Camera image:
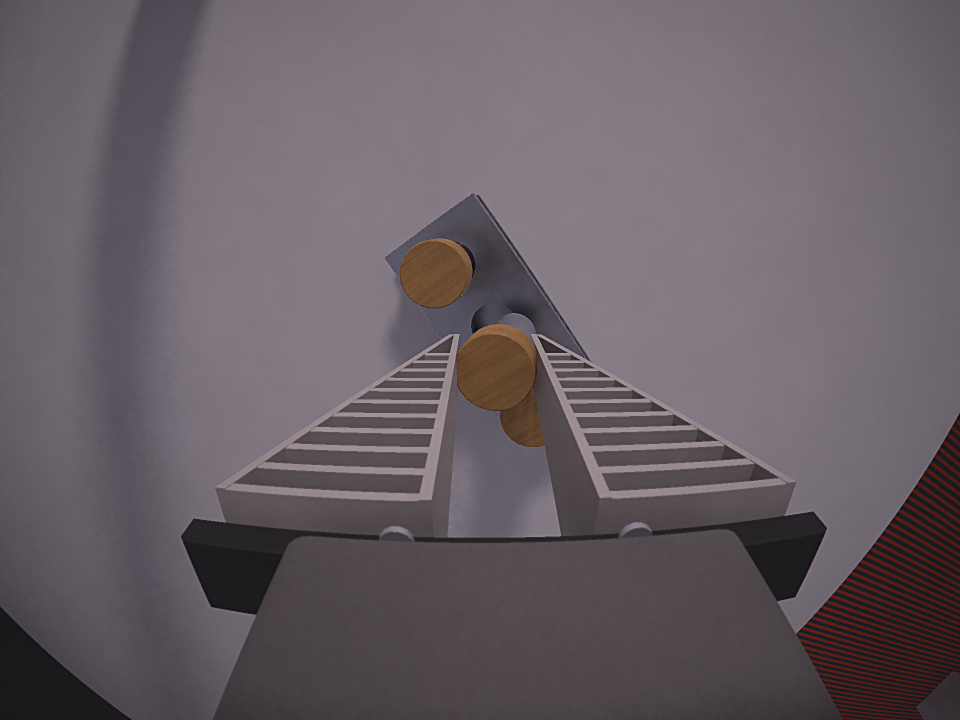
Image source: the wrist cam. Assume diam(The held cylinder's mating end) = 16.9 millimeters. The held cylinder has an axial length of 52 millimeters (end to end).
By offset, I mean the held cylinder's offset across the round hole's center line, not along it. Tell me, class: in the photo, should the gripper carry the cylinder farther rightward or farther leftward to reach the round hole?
It should carry it farther leftward.
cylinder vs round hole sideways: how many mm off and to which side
9.4 mm, right
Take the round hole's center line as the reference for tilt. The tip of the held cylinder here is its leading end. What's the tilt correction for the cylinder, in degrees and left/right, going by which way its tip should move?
3° left
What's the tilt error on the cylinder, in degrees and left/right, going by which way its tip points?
3° right
